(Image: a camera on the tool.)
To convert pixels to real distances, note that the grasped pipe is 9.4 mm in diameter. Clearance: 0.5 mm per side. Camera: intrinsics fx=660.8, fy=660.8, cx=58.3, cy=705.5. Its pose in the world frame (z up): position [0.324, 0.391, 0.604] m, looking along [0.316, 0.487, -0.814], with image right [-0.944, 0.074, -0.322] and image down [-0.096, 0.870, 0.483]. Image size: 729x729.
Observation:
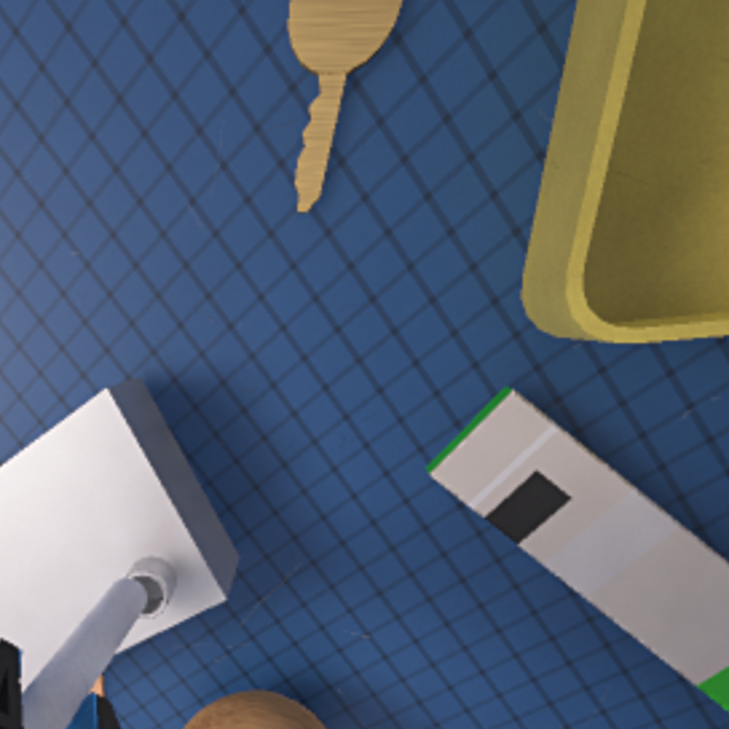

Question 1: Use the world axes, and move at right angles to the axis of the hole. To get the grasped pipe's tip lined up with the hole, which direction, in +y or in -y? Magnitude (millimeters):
3.8 mm +y
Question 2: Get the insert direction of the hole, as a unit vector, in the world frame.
[0.00, 0.00, -1.00]
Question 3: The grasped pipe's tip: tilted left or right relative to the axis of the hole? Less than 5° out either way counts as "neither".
neither
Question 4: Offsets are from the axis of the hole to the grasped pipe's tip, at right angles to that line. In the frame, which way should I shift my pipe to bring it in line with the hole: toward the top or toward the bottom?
bottom
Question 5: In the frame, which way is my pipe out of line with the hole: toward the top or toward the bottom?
top
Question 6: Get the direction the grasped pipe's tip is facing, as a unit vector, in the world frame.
[-0.02, 0.00, -1.00]
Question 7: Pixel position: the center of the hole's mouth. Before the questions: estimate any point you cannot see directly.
(142, 595)
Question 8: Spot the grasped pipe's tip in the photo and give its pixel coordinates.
(127, 597)
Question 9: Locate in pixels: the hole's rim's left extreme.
(122, 593)
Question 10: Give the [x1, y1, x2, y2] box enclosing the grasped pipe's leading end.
[108, 578, 147, 616]
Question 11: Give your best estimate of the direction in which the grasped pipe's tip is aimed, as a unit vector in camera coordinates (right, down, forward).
[0.34, -0.48, 0.81]
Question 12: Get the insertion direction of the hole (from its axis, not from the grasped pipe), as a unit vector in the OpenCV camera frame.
[0.32, -0.48, 0.81]
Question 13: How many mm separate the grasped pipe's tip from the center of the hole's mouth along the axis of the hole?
11.8 mm
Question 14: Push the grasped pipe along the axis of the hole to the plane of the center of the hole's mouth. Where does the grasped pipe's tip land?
(138, 580)
